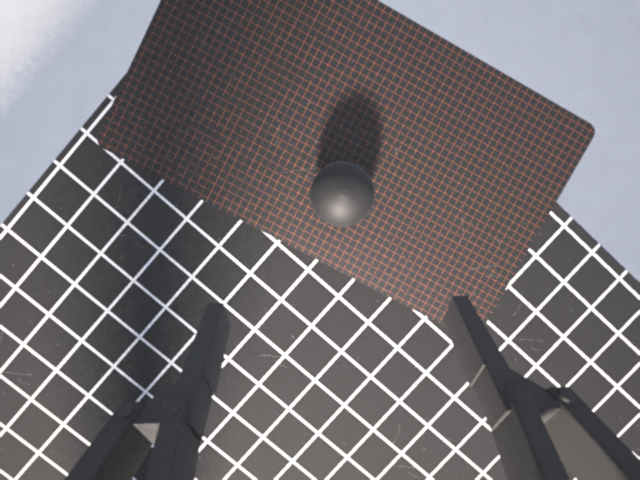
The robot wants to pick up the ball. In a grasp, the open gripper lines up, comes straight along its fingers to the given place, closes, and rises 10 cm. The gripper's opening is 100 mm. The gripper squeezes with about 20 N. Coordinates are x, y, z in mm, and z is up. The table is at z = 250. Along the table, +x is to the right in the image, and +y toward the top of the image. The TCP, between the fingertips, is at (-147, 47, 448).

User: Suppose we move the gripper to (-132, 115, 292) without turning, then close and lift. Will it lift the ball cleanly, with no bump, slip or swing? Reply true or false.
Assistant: true

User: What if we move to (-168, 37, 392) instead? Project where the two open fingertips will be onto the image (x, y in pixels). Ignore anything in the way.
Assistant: (218, 303) and (376, 298)

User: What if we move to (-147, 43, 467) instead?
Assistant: (214, 341) and (467, 333)

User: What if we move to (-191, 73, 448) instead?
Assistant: (125, 259) and (351, 253)
